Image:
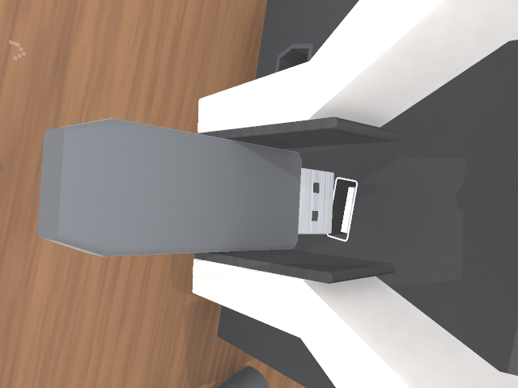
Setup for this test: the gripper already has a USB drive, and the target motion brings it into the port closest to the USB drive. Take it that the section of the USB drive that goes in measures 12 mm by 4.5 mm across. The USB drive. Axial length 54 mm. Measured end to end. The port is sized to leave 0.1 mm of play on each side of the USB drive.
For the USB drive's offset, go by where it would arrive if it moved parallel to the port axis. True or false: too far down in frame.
False
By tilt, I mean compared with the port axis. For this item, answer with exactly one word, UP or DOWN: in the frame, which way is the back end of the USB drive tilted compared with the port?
UP
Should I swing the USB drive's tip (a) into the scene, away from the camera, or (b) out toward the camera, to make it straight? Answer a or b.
a
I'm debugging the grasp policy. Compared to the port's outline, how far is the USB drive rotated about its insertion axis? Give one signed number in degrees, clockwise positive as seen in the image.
-9.9°
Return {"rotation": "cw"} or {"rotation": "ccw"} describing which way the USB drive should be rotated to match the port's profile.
{"rotation": "cw"}
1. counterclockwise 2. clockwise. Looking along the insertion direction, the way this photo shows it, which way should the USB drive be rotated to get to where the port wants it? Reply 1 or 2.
2
